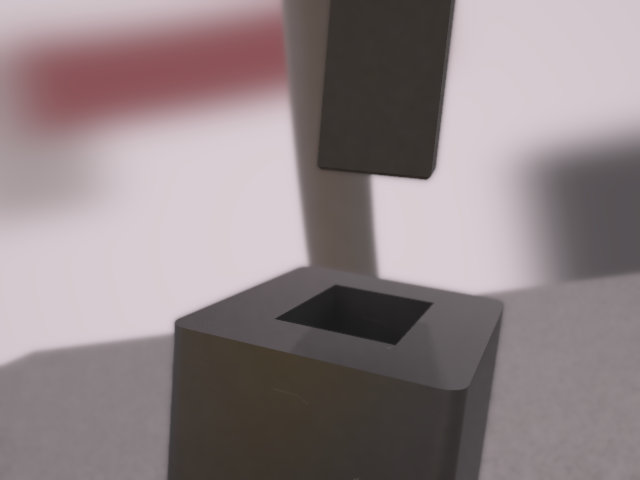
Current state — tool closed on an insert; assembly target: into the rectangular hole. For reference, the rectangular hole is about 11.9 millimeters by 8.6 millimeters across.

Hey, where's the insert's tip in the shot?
(382, 170)
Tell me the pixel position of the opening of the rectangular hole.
(360, 310)
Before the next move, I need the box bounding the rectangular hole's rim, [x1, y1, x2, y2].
[274, 284, 434, 345]
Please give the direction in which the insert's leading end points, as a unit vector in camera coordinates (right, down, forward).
[-0.08, 0.98, 0.18]
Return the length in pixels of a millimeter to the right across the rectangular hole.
13.4
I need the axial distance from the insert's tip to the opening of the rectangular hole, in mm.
10 mm
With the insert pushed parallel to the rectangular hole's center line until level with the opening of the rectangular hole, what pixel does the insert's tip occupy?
(367, 304)
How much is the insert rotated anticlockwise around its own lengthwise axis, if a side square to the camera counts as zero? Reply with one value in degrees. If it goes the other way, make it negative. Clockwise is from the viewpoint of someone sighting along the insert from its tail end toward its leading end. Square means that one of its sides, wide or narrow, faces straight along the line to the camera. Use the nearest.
-6
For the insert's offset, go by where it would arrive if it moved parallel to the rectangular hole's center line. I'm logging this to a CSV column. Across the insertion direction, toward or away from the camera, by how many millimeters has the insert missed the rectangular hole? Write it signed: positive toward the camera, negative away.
-2
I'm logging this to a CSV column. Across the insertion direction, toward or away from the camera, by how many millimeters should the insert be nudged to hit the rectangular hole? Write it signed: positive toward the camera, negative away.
2
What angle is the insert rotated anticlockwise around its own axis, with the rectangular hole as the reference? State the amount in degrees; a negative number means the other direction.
10
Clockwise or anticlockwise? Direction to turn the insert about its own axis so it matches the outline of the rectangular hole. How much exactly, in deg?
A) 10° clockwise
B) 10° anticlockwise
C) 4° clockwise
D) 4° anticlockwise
A
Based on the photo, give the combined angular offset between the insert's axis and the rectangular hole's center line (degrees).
1°
